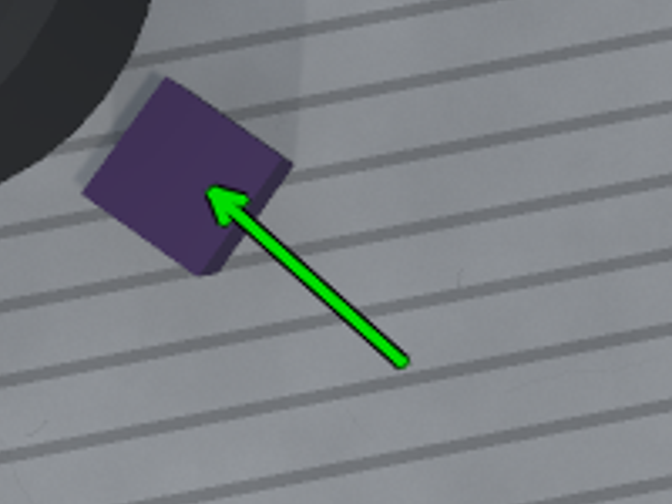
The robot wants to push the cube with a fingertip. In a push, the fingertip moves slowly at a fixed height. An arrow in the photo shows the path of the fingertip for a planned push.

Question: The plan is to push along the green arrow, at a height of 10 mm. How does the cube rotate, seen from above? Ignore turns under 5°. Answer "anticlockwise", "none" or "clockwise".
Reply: none
